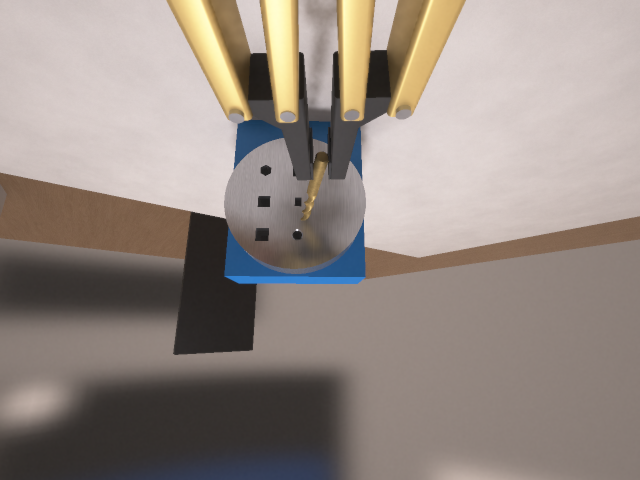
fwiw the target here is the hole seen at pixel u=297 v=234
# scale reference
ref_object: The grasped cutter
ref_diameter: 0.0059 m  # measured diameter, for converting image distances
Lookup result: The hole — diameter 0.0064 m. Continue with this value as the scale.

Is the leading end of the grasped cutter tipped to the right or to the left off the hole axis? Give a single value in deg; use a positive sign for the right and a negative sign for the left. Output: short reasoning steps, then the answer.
Leading end at (304, 218)
50 mm back along its center line: (313, 187)
If it were straight, that would be at (302, 186)
The difference has a component of 11.5 px to the right
At about 1.93 px/mm, that's 11.5 / 1.93 = 6.0 mm
Its tail end leans asin(6.0 / 50) = 7° that way, so its leading end points to the left
Answer: -7
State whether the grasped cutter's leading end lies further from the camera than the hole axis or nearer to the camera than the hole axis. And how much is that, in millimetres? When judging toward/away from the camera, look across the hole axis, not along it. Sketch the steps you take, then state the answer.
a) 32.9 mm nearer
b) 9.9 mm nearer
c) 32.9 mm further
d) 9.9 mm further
Leading end at (304, 218), hole at (297, 234)
Gap along the axis ≈ 3.0 mm
Pushed straight in, it lands at (304, 219)
Its miss has a component of 13.9 px further from the camera
Scale that way ≈ 1.4 px/mm
Offset = 13.9 / 1.4 = 9.9 mm
Answer: d
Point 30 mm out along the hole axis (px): (294, 220)
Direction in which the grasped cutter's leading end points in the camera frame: [-0.14, 0.26, 0.96]
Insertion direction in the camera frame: [-0.02, 0.26, 0.97]
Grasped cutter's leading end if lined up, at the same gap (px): (297, 233)
